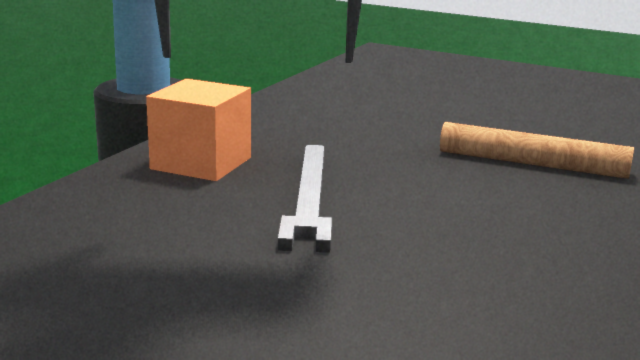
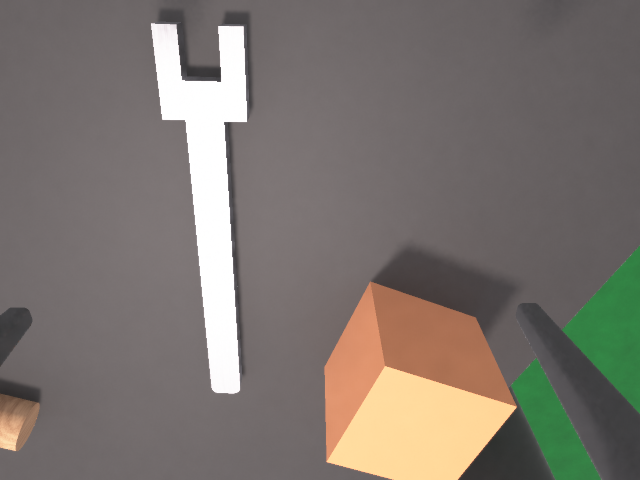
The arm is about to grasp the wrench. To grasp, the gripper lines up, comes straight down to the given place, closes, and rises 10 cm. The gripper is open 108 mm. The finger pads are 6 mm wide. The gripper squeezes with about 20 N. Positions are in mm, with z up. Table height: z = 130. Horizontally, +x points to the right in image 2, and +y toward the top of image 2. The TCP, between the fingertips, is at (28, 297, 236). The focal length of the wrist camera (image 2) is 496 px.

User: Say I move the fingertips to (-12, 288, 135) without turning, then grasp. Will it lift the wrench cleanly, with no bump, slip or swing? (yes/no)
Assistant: yes

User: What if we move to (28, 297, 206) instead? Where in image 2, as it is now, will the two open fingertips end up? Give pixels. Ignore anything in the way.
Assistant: (87, 248) and (477, 244)

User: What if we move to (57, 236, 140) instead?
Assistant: (239, 294) and (478, 292)
